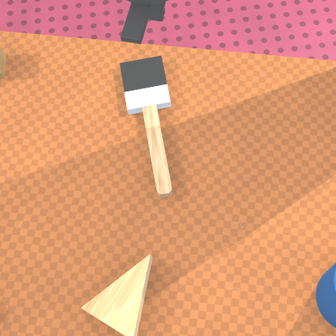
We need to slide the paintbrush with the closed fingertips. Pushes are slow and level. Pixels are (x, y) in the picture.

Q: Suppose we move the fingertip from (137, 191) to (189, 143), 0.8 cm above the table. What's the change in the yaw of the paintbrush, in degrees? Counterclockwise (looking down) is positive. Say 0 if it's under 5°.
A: 31
